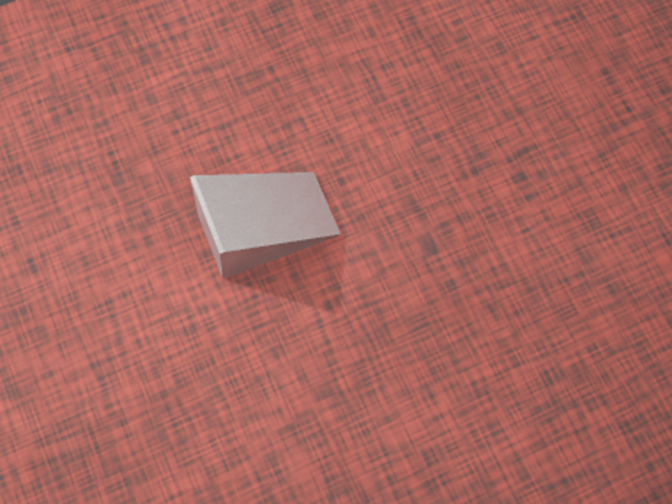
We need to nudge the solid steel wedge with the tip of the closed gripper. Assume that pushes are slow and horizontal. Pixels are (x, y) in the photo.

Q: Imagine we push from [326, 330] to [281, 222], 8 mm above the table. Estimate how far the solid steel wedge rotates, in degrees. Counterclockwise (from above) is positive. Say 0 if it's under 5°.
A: 36
